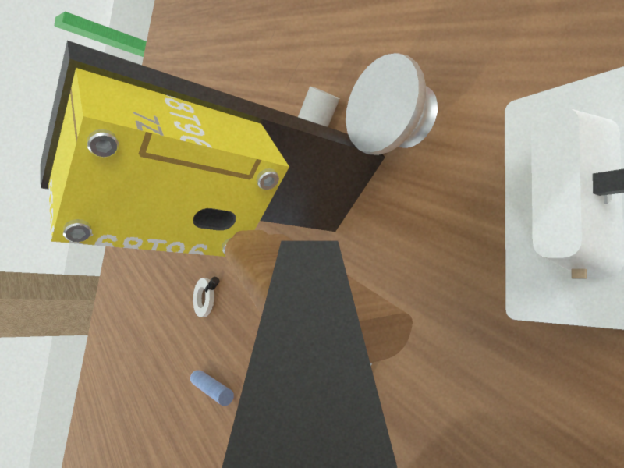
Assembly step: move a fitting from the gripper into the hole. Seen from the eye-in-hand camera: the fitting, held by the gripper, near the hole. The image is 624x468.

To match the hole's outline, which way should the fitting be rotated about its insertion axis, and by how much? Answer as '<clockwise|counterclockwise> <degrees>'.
clockwise 10

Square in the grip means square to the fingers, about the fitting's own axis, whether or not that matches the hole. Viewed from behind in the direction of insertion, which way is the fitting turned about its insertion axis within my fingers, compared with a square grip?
Clockwise

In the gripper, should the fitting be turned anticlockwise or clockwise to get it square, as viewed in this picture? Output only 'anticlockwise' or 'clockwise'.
anticlockwise

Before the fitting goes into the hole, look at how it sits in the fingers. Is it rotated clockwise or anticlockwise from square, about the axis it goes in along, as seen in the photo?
It's rotated clockwise from square.

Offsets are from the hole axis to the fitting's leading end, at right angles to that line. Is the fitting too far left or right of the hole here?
right

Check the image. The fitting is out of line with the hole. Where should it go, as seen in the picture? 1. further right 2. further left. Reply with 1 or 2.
2

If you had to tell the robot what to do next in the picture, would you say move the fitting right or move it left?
I'd say move it left.

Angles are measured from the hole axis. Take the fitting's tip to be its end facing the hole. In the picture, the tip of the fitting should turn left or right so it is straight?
right

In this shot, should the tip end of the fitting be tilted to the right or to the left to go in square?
It should be tilted to the right.

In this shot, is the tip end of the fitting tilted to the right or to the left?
It's tilted to the left.

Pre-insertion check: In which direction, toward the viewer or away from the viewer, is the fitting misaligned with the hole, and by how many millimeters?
Away from the viewer, 6.0 mm

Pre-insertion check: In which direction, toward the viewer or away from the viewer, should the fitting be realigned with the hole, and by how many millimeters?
Toward the viewer, 6.0 mm

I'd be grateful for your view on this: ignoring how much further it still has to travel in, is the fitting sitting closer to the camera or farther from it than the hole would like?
farther

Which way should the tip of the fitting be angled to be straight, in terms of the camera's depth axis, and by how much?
Toward the camera, 15°

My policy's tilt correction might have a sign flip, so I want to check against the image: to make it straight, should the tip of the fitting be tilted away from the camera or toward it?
The tip should be tilted toward the camera.

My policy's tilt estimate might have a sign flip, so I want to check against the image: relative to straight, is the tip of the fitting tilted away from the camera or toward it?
The tip is tilted away from the camera.
